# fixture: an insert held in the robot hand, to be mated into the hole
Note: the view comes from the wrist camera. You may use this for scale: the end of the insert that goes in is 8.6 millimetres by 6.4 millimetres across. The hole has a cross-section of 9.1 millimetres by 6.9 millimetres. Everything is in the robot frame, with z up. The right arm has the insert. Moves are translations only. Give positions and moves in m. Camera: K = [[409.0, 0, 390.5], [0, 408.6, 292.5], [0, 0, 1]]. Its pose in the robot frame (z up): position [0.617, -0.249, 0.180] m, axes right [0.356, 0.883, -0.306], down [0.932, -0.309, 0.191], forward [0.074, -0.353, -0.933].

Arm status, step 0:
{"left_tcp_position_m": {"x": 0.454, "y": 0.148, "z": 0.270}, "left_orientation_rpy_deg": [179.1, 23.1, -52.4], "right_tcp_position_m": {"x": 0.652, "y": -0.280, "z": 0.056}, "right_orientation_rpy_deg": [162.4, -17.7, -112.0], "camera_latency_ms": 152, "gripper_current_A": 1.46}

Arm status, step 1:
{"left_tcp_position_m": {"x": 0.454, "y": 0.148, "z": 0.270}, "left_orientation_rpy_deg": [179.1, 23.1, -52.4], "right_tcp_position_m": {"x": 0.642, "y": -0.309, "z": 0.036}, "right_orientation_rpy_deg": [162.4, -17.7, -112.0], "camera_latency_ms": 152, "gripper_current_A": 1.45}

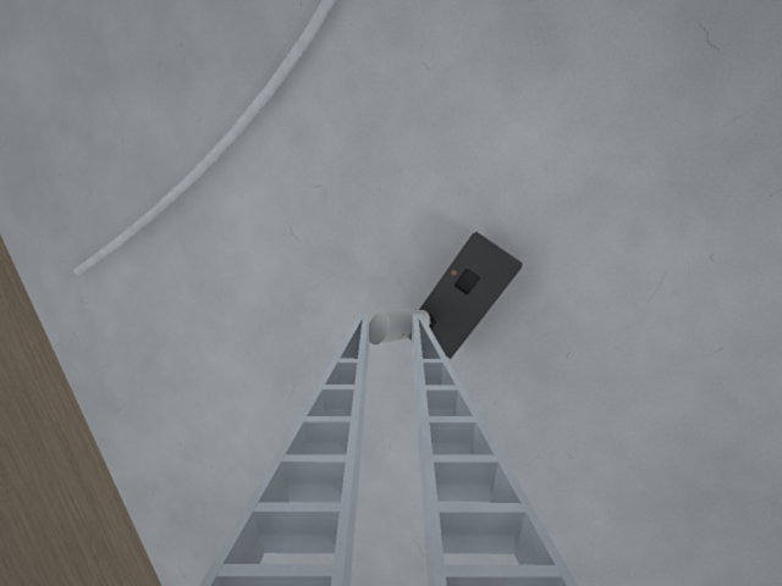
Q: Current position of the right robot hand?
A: {"x": 0.642, "y": -0.309, "z": 0.036}
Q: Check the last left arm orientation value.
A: [179.1, 23.1, -52.4]
